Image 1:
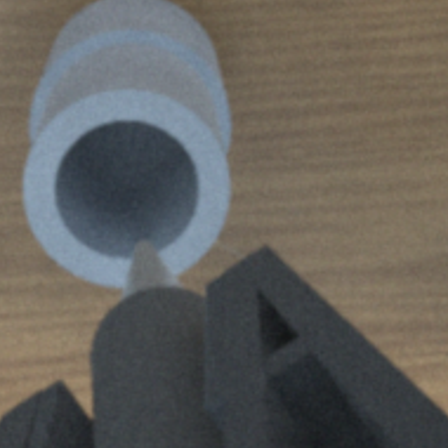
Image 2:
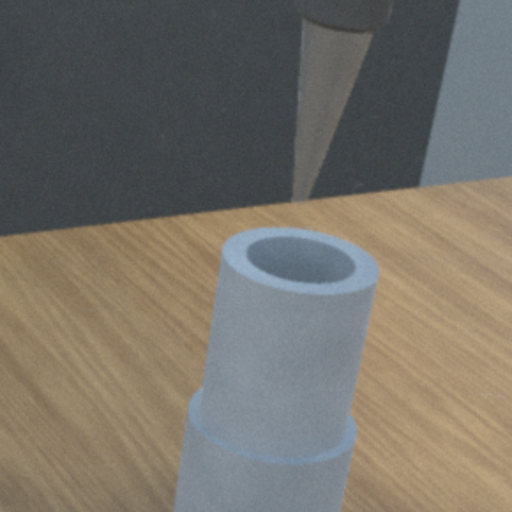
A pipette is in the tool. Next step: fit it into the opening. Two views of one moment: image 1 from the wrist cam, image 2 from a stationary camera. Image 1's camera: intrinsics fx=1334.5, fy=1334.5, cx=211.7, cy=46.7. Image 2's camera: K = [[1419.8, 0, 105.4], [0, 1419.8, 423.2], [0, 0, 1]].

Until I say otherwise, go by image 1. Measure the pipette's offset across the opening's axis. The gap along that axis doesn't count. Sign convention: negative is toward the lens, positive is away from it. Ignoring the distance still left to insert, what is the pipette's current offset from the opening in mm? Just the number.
4

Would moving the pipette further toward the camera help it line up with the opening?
Yes

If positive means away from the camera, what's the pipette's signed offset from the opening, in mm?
+4 mm

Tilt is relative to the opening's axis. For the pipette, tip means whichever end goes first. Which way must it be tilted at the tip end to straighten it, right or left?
right

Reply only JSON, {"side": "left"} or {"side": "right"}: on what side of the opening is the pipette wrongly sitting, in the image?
{"side": "right"}

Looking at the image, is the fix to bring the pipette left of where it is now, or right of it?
The fix is to bring it left.
